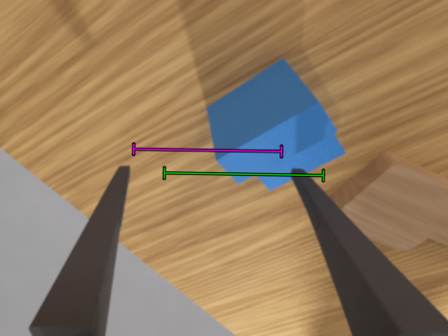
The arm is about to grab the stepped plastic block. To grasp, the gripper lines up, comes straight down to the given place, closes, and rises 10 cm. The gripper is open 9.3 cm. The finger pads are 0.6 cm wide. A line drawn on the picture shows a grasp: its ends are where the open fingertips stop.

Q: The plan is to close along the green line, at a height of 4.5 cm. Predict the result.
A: A finger catches its edge, and pushes it aside.
